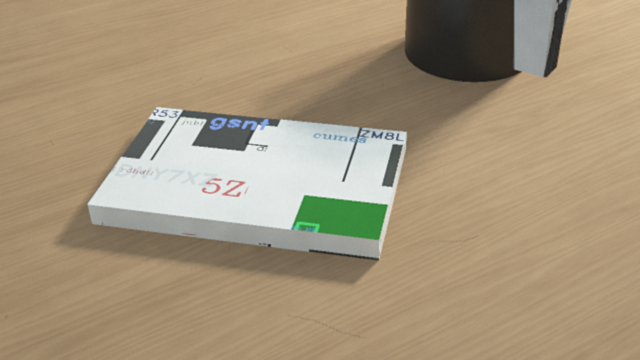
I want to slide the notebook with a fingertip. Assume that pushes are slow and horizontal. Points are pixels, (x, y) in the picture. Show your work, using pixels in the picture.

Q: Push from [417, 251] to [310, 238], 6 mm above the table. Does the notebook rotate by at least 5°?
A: Center of mass: [256, 176]
Looking along the push, its line passes 42 mm left of the center of mass.
Pushing on the left turns it clockwise.
Answer: Yes.
